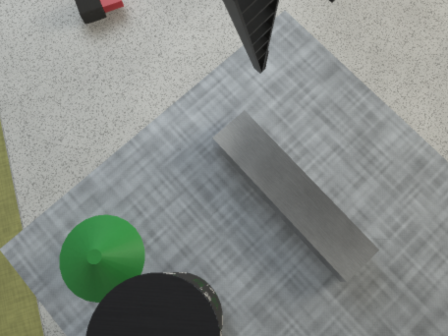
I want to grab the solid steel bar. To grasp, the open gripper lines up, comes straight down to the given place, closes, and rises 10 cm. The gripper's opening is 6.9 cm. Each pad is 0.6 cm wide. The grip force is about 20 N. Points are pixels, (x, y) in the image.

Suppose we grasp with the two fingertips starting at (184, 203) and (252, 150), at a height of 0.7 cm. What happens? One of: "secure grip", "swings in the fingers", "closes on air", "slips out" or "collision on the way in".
collision on the way in
